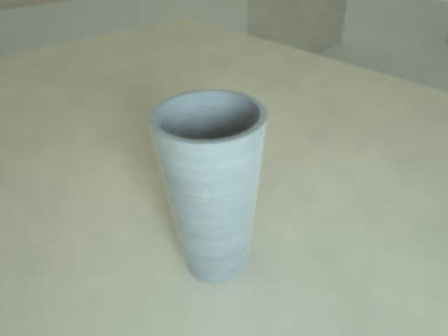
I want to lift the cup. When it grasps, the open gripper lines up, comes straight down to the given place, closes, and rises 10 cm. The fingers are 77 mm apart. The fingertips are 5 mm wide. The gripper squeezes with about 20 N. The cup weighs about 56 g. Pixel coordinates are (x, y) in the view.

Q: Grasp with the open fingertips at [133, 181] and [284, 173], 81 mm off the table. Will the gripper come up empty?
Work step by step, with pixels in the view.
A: Way in: clear.
The fingers overlap it by 27 mm from their tips.
Width at the pads: 53 mm
Once gripped, the pads press on it about 20° from head-on.
Weight: about 56 g
Center of mass: [212, 195], 19 mm horizontally from the middle of where it's gripped
The pads can hold that.
Answer: No
